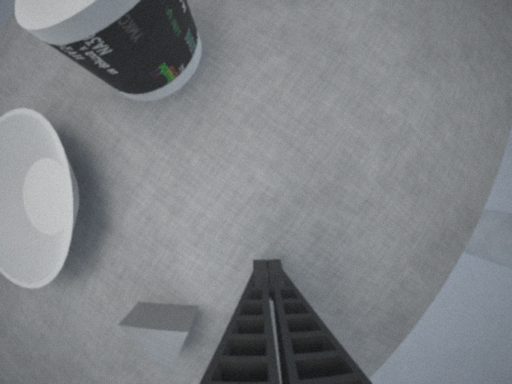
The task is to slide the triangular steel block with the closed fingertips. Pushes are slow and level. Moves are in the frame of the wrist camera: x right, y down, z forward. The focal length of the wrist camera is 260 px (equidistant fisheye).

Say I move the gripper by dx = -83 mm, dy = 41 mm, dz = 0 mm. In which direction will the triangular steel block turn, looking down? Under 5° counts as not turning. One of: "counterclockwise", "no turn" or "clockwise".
counterclockwise
